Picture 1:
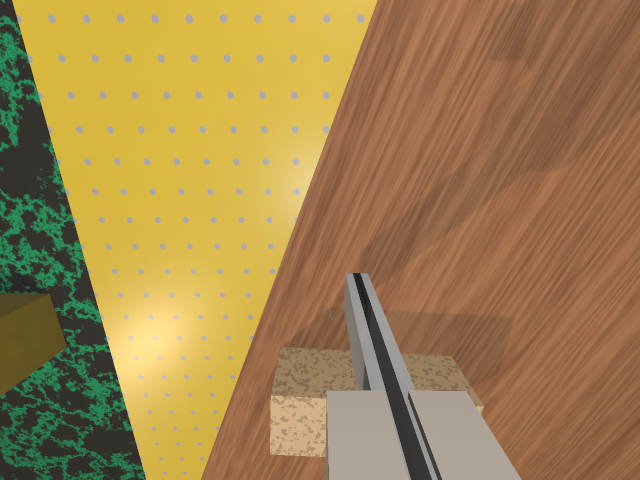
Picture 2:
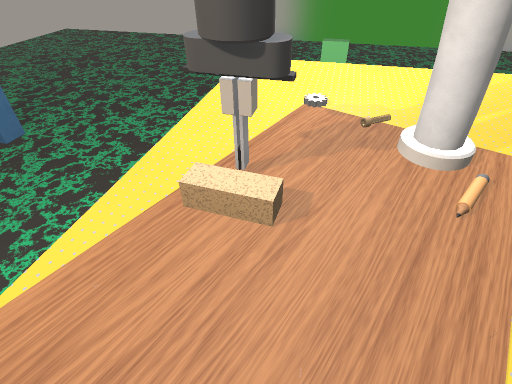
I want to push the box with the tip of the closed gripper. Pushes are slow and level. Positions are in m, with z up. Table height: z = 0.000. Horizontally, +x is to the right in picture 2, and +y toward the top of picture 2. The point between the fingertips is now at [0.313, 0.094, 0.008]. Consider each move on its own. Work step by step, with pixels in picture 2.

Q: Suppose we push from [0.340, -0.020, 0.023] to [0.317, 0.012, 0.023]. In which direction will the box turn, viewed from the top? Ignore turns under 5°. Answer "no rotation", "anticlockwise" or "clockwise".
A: Center of mass: [232, 192]
Path: [267, 221] to [243, 199]
The line of the push goes through the center of mass.
The fingertip meets that side 54° from head-on, so it slides along it, and the force ends up right of the center of mass.
That turns it counterclockwise.
Answer: anticlockwise

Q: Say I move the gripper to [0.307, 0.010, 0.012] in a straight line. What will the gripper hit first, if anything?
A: Path of the gripper's tip: [242, 165] to [234, 208]
Height above the table: 0.008 m to 0.012 m
After 0.036 m, a finger hits the box at [231, 169].
Answer: The box
